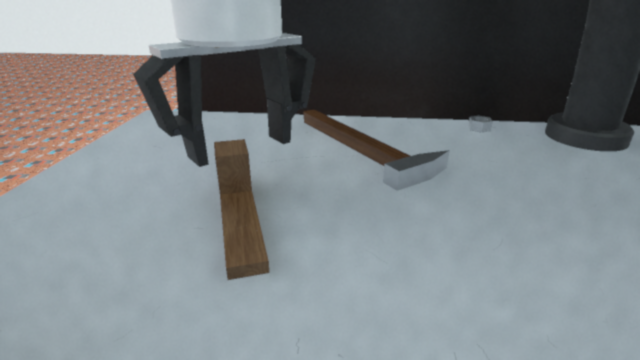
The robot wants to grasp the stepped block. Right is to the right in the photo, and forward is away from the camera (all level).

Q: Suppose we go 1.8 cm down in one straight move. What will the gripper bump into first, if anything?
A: Nothing
